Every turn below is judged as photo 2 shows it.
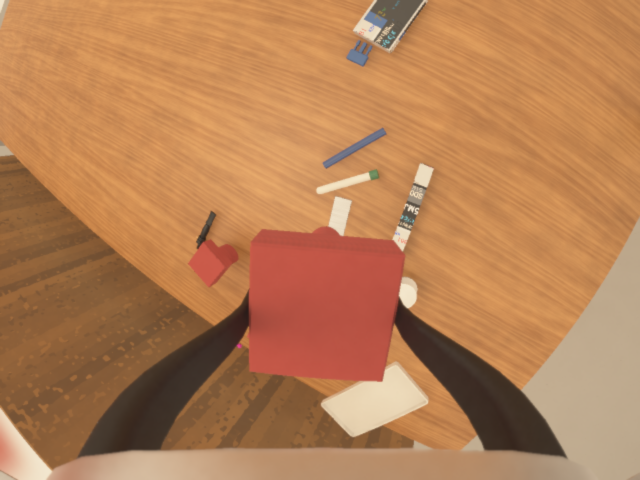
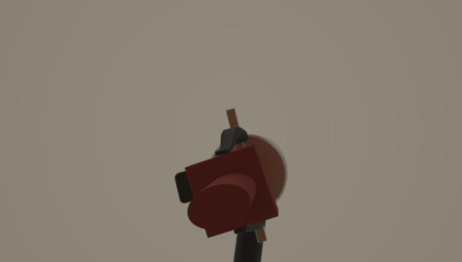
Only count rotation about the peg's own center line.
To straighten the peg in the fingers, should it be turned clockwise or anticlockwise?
clockwise
